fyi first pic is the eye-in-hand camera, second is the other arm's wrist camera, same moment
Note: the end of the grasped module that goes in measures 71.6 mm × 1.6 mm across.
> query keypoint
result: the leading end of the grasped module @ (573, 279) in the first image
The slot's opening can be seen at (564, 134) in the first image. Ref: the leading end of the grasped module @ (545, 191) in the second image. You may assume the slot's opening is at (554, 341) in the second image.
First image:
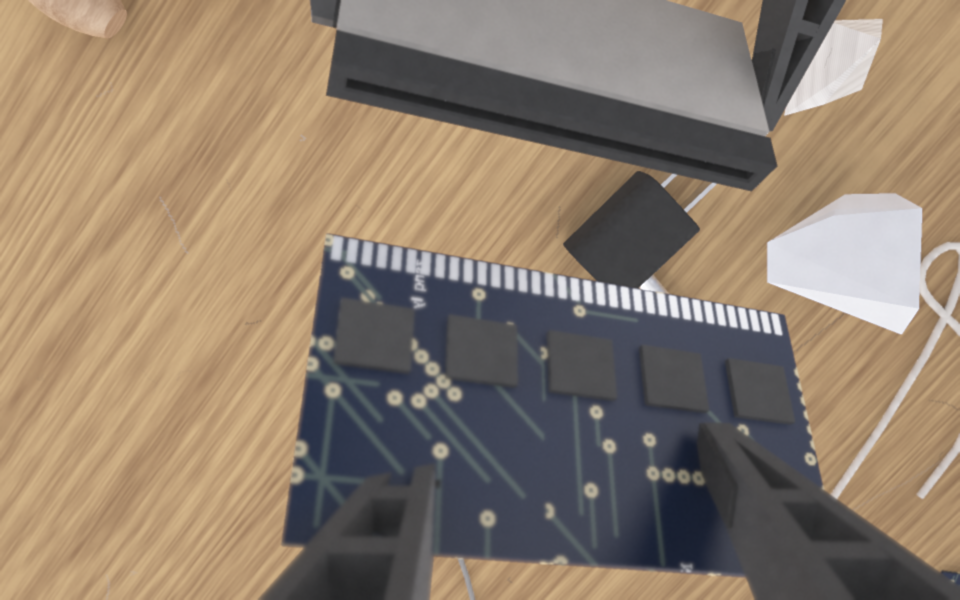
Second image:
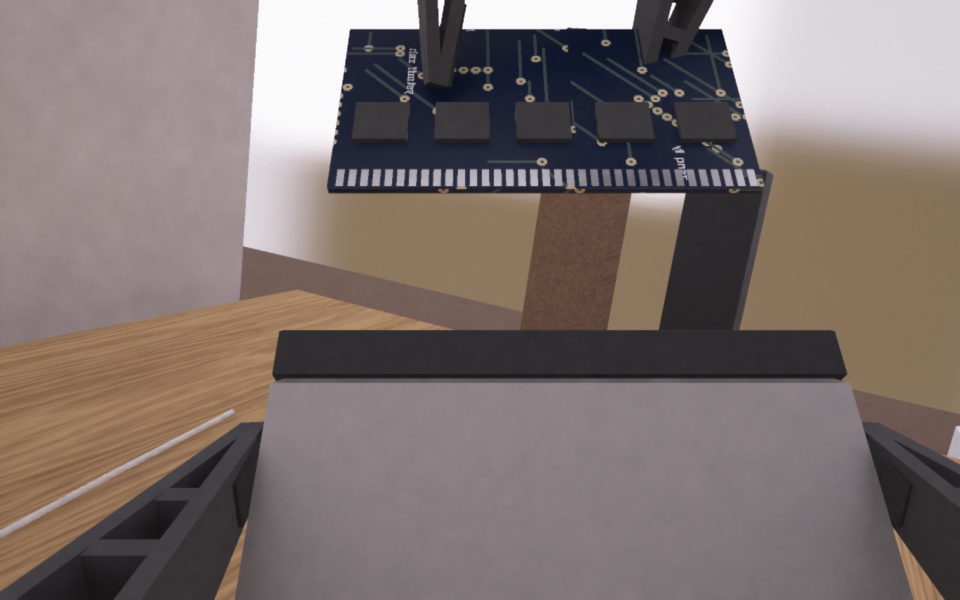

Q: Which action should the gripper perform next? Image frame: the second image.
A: It's lined up and straight, so slide it straight in.

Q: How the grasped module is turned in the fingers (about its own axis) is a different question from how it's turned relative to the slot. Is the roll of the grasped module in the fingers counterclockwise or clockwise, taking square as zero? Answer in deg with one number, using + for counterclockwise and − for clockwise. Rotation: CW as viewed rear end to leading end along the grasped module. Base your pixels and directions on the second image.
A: -18

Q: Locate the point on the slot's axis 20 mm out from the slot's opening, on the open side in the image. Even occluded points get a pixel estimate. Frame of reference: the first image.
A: (570, 234)

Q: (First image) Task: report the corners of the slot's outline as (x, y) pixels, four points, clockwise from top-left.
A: (354, 81), (750, 173), (743, 180), (352, 90)

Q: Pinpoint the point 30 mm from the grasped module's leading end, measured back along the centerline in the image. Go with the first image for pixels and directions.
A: (585, 483)

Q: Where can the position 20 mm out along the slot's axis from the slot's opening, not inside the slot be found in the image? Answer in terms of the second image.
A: (547, 229)

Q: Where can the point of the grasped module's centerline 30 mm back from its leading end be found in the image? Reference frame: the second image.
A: (537, 66)

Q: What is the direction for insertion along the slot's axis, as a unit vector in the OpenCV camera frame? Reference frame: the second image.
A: [0.00, 0.85, -0.52]

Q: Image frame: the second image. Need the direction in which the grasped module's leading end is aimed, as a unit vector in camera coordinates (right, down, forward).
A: [0.00, 0.85, -0.52]

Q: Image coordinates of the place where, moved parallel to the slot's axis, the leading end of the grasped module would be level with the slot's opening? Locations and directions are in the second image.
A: (554, 341)

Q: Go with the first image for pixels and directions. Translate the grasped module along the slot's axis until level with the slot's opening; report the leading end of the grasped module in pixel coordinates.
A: (564, 134)

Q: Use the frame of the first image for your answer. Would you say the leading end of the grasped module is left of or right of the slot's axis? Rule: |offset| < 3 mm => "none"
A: none
